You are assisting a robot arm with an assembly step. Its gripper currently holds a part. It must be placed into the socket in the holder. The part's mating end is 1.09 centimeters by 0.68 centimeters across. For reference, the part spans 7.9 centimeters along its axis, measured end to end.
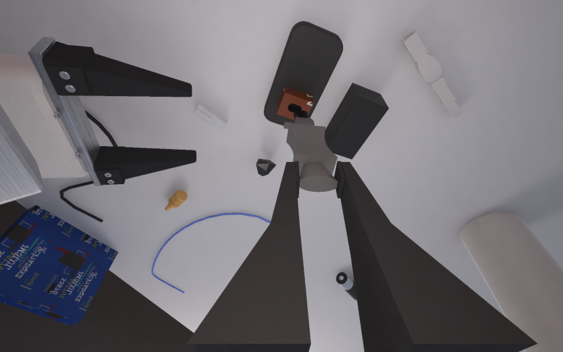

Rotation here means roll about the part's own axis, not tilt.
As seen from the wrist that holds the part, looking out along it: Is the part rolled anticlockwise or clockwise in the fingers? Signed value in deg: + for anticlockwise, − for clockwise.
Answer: -7
